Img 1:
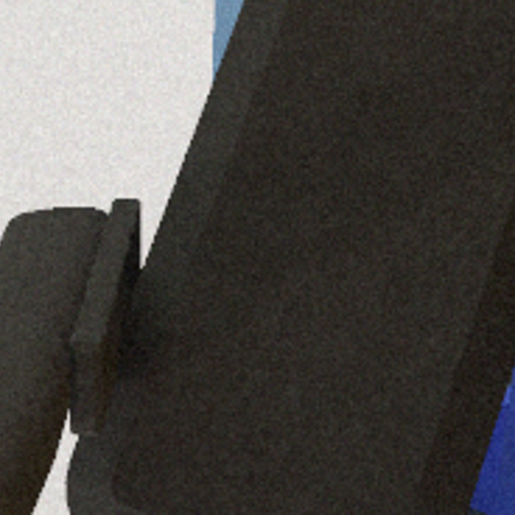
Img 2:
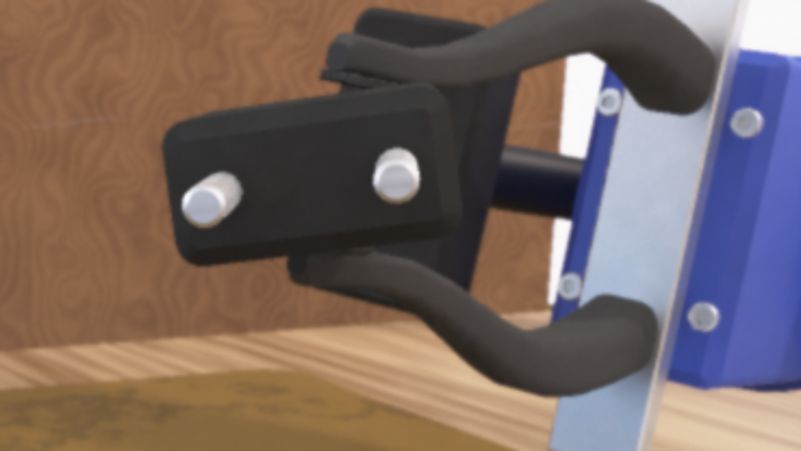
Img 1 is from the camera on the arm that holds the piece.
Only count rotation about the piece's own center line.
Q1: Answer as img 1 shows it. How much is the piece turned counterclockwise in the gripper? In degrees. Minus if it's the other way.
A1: -18
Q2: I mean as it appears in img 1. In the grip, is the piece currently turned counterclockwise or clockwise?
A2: clockwise
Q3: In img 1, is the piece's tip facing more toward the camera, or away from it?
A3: away
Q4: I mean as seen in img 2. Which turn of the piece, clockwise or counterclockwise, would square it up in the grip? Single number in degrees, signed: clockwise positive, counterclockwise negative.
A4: +18
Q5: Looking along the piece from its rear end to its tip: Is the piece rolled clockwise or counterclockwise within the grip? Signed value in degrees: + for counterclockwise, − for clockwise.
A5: -18
